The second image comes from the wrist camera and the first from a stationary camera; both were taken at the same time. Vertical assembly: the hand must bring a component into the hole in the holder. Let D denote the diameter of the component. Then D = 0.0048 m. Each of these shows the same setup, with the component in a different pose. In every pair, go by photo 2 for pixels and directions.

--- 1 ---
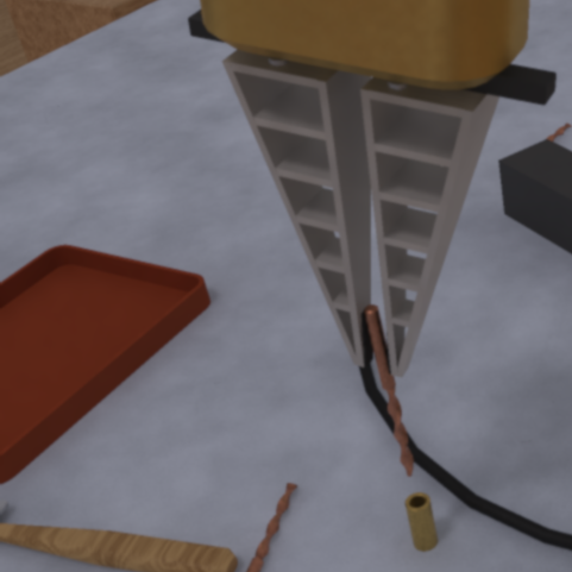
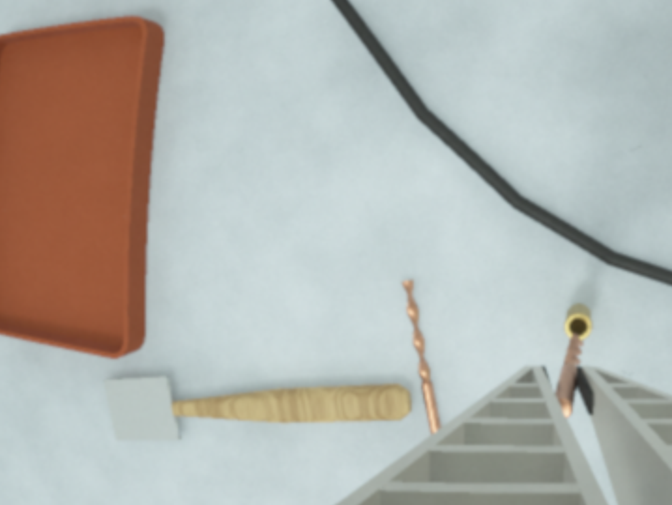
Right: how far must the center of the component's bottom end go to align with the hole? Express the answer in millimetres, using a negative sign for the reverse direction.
0.1
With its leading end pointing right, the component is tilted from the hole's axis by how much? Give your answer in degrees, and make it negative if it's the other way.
2
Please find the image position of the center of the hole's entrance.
x=578, y=327
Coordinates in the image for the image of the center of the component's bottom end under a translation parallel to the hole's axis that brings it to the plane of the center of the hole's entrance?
x=577, y=330

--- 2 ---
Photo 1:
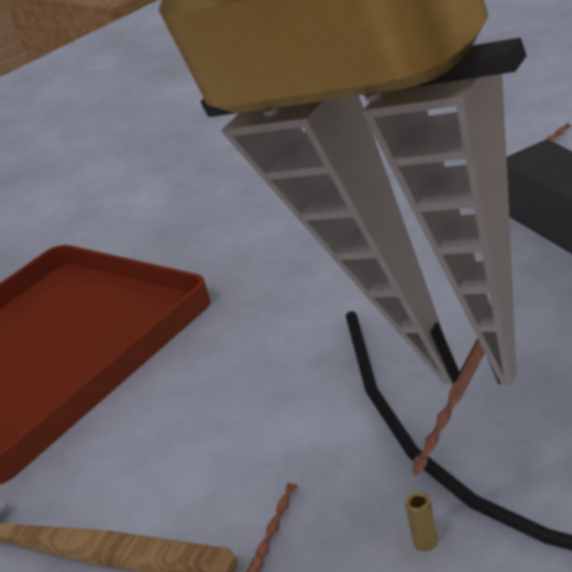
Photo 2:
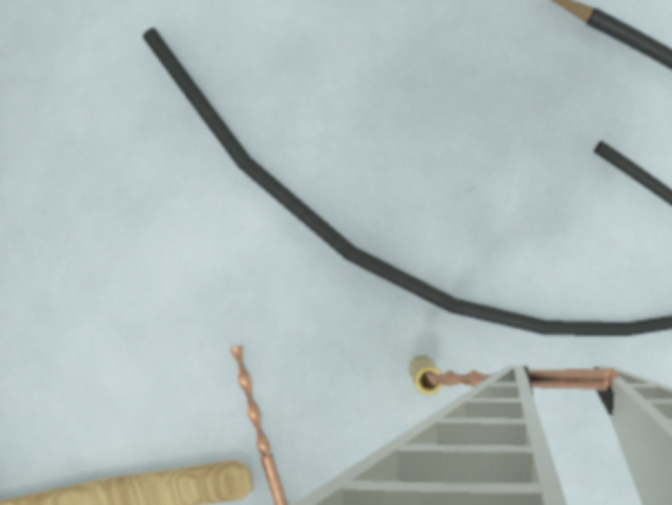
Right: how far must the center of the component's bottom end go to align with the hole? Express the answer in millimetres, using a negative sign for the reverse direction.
0.6
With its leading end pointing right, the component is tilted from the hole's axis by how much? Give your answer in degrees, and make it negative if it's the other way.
-27
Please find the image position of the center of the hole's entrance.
x=429, y=381
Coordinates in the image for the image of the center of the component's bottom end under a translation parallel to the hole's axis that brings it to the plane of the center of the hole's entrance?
x=427, y=370

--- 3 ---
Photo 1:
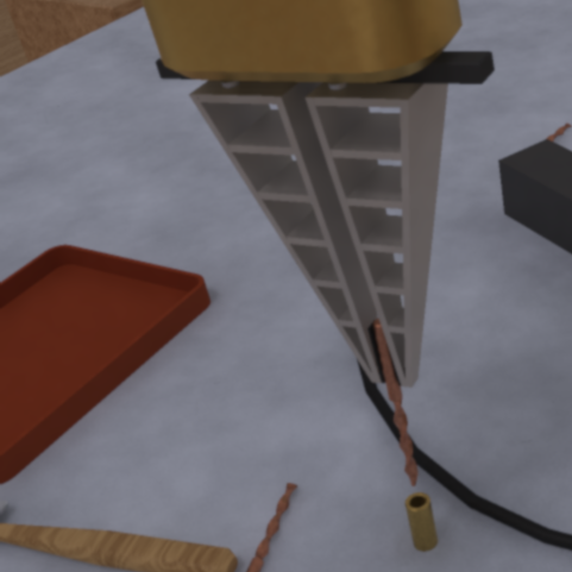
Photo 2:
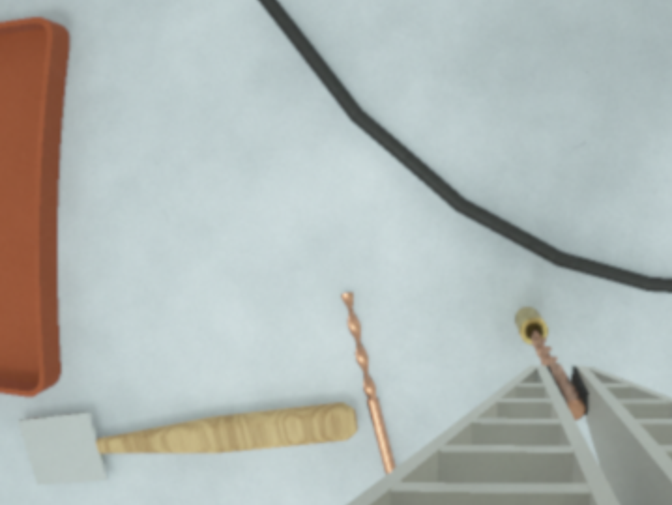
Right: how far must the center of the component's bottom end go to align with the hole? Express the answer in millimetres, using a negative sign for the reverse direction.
0.0
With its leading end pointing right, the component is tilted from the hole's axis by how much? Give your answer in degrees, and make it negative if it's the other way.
0
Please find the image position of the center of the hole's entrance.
x=534, y=331
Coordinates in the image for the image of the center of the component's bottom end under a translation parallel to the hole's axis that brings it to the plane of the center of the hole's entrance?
x=534, y=331

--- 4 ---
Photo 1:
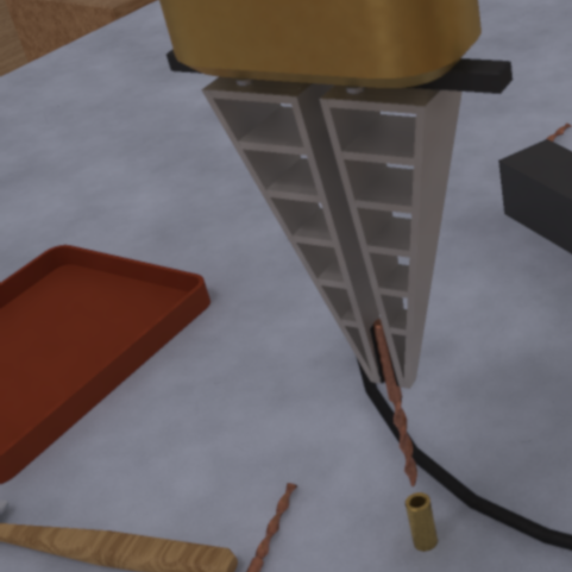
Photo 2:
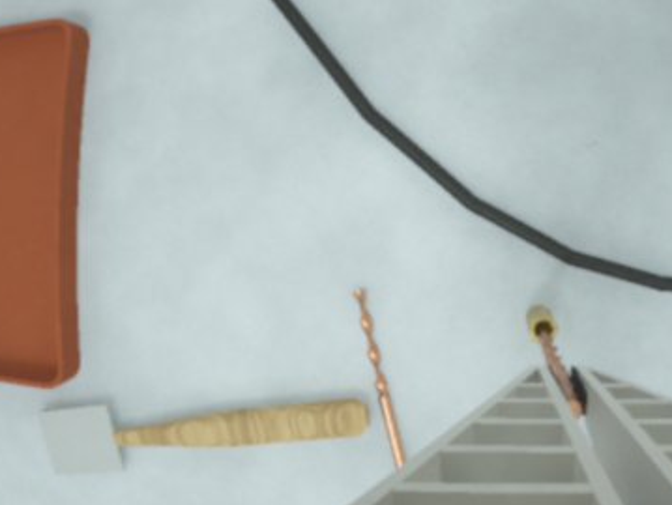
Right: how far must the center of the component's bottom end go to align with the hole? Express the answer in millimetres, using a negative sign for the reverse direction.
0.0
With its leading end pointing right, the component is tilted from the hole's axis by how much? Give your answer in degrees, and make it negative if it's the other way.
0
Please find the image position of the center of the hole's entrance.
x=543, y=330
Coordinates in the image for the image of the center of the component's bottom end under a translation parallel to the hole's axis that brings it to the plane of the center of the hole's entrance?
x=543, y=331

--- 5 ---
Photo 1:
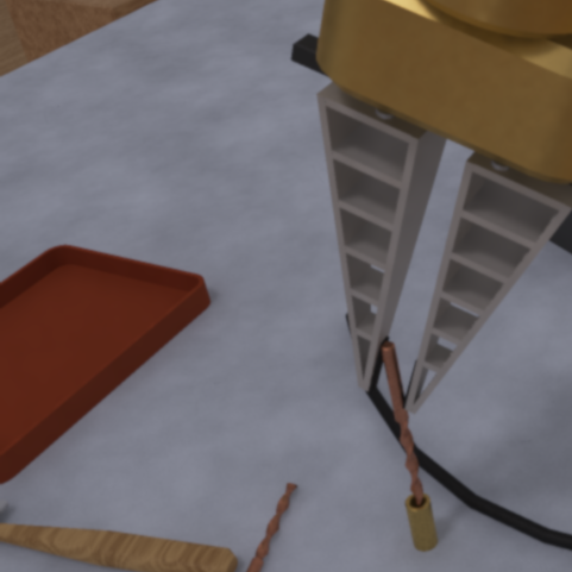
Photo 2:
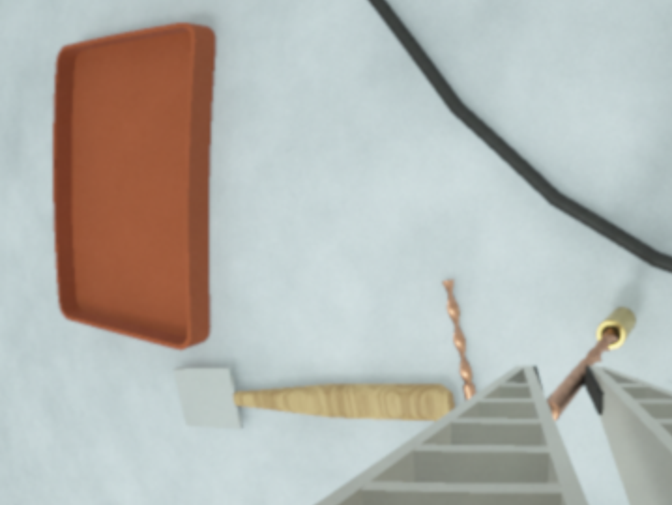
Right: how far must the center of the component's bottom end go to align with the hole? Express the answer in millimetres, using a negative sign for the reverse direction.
-0.6
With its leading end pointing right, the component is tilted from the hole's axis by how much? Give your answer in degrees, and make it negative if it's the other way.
0
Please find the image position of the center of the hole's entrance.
x=610, y=334
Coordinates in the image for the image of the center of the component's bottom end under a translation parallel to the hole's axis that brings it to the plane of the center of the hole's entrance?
x=612, y=335
